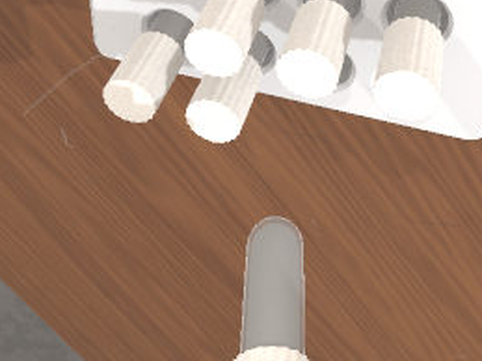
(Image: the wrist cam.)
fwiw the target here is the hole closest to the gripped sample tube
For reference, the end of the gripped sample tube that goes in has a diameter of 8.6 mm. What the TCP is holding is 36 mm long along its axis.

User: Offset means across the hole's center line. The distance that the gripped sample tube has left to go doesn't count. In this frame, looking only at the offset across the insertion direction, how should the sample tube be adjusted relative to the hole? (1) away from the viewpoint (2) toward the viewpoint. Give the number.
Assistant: 1

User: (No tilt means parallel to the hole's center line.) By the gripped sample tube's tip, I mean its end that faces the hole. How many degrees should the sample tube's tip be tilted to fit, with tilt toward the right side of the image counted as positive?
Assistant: 14°
